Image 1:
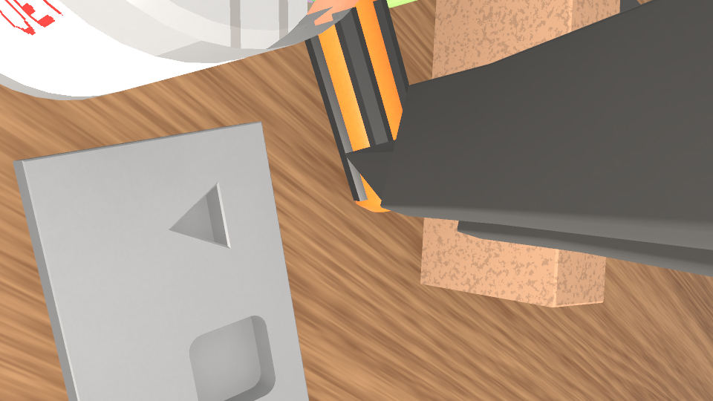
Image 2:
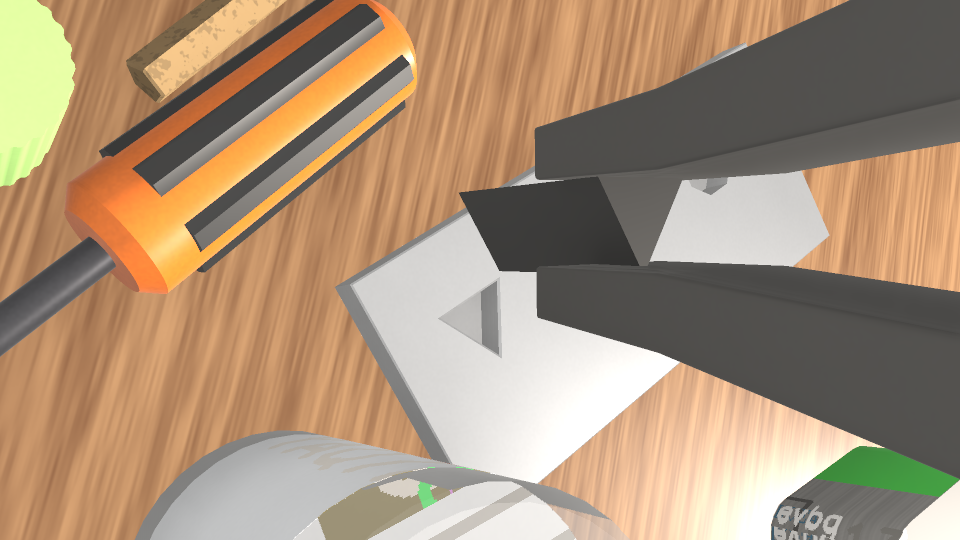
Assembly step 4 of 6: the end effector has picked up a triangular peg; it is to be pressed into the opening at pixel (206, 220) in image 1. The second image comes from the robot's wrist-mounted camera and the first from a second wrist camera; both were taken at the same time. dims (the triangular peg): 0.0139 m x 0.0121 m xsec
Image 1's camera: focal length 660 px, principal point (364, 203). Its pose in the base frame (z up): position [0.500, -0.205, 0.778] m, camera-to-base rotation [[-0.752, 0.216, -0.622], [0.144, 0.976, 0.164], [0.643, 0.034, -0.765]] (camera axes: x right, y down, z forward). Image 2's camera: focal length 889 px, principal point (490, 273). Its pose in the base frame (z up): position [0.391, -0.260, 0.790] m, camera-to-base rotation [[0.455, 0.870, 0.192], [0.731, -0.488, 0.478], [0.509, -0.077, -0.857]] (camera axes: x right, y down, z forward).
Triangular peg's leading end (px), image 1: (375, 165)
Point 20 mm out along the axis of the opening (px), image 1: (250, 225)
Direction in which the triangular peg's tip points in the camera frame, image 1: [-0.56, -0.04, 0.83]
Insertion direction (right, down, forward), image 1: [-0.64, -0.03, 0.77]
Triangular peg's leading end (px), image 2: (498, 218)
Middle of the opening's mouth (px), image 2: (480, 317)
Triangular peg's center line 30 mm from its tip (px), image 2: (628, 210)
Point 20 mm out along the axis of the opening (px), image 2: (535, 314)
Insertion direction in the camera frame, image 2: [-0.51, 0.08, 0.86]
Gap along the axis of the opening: 37.9 mm
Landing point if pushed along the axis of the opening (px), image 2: (395, 244)
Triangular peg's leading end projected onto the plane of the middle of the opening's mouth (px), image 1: (276, 166)

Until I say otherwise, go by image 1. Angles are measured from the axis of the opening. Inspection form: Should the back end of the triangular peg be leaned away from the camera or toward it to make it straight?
The back end should be leaned 6° away from the camera.

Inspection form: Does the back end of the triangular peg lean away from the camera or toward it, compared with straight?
The back end leans 6° toward the camera.

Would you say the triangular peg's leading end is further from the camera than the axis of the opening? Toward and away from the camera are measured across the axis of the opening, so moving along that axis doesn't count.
Yes

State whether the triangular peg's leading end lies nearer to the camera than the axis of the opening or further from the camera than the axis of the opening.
Further

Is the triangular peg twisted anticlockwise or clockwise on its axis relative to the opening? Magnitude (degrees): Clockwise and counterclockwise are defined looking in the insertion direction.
Clockwise, 27°

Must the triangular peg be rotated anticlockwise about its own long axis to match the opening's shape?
Yes

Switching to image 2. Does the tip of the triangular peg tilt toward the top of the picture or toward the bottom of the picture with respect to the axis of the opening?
Up

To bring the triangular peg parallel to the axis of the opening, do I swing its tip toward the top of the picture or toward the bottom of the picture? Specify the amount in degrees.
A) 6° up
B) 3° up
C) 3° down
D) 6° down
D
